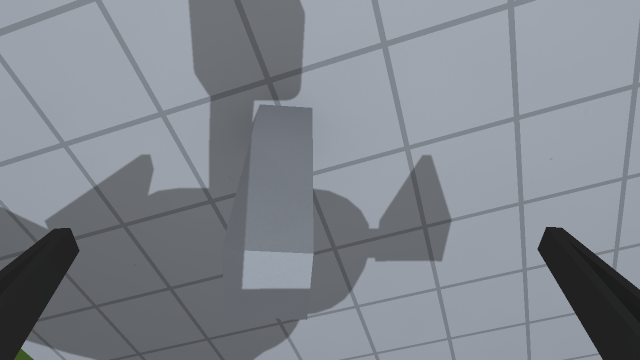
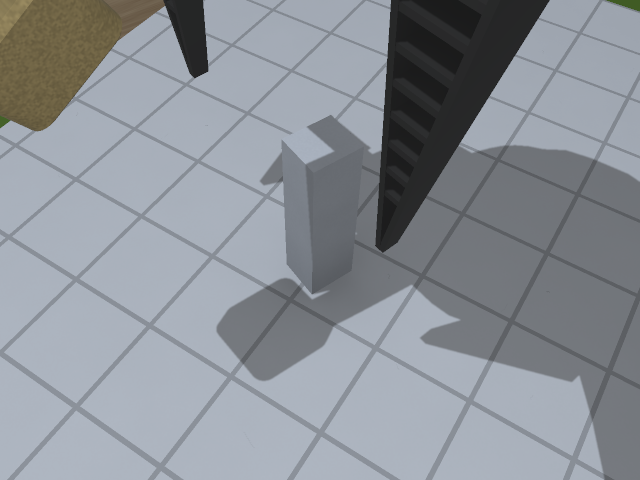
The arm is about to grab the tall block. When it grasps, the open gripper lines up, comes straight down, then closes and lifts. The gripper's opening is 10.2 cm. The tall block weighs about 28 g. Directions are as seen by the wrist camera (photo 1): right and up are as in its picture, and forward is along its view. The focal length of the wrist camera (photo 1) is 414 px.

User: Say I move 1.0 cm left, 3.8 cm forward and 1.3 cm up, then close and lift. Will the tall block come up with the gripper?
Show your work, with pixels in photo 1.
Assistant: Open fingertips: (114, 179) and (444, 179)
Their height above the table: 3.2 cm
Way in: clear.
The fingers overlap it by 4.4 cm from their tips.
Width at the pads: 1.9 cm
Once gripped, the pads press on it head-on.
Weight: about 28 g
Center of mass: (278, 189), 0.1 cm horizontally from the middle of where it's gripped
The pads can hold that.
Answer: Yes.

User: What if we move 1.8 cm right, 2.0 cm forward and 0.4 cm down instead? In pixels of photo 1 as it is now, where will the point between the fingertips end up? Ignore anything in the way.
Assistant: (380, 242)

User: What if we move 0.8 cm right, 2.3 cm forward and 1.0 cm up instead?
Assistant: (341, 191)

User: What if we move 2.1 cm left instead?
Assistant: (217, 240)

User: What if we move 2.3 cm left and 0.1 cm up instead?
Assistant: (205, 234)

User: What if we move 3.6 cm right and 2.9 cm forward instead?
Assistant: (437, 224)

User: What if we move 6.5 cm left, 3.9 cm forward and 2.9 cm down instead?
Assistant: (107, 312)

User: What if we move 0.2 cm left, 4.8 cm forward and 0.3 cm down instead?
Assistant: (308, 226)
